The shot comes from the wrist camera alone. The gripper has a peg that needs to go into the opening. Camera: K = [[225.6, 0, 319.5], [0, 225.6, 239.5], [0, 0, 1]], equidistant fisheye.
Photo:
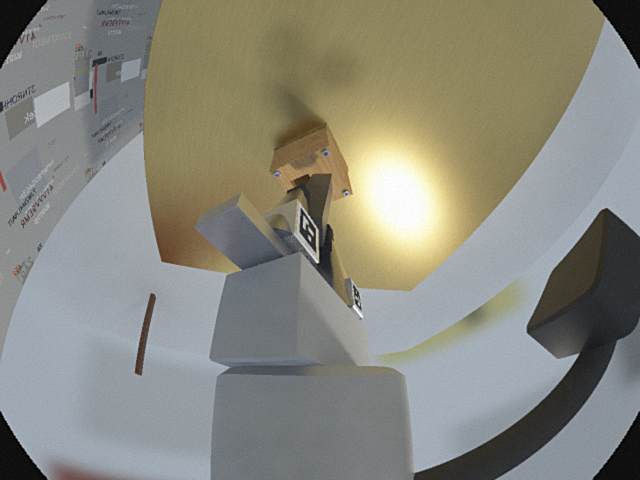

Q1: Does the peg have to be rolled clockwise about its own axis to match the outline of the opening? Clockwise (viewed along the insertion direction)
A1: No
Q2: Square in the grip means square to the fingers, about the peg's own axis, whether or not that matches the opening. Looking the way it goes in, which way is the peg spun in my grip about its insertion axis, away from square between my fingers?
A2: Clockwise
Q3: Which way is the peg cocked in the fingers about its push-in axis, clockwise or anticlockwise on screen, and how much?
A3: clockwise, 22.1°
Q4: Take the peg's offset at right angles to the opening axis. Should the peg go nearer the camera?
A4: No
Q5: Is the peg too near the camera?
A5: Yes
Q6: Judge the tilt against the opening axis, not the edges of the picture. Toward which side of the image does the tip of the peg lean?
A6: Right
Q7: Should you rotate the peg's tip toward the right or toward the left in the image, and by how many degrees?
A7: Toward the left, 8.0°
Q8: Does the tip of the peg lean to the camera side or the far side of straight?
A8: It leans to the far side, by 19.8°.
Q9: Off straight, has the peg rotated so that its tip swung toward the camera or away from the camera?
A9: Away from the camera
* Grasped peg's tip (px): [322, 182]
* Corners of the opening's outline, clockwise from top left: [289, 181], [308, 173], [317, 188], [299, 195]
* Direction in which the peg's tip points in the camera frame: [0.10, -0.51, 0.86]
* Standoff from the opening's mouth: 12.5 mm
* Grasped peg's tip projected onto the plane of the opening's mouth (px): [321, 175]
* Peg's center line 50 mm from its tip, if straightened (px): [326, 224]
